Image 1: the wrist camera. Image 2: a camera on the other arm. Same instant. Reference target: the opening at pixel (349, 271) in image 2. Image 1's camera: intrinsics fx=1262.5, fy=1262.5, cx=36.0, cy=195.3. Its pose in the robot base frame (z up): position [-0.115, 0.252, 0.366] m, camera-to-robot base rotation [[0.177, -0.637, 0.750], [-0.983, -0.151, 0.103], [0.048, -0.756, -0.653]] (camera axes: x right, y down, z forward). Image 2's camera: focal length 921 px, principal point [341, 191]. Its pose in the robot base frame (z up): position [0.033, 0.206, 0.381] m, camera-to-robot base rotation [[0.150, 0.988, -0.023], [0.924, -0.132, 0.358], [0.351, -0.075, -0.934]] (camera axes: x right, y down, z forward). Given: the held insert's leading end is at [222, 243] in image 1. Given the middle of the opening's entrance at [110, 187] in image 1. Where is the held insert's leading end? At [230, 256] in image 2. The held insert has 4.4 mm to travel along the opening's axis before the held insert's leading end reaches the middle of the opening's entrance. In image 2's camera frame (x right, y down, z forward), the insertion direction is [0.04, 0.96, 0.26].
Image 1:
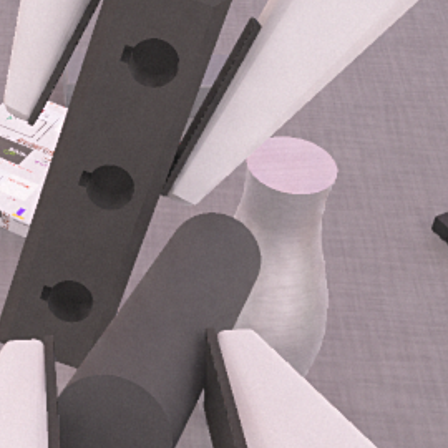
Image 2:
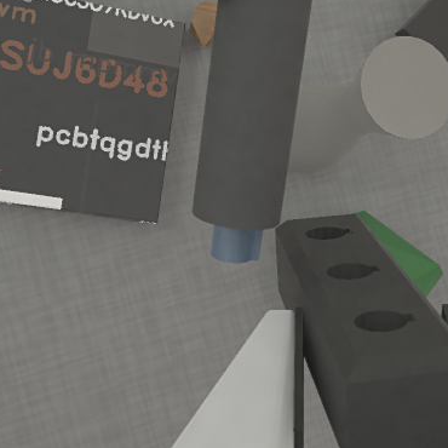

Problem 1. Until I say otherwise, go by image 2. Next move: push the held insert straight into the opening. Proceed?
No. Swing the held insert's tail end 11.1° left, pivoting on its tip. Roll it 3.2° counterclockwise, as seen from its tail end. Move the held insert 20 mm right and 1 mm away from the camera. Then guide it straight in.
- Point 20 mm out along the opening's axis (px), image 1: [96, 237]
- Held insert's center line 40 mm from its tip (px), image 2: [263, 16]
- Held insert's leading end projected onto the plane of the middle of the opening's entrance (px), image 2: [232, 281]
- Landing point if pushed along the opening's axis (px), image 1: [223, 232]
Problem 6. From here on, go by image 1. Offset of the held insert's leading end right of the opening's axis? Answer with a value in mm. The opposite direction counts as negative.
19
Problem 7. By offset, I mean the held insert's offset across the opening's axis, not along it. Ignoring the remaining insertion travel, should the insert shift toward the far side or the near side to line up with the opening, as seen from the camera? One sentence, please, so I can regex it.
It should shift toward the near side.
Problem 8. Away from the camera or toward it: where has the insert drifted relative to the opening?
Away from it
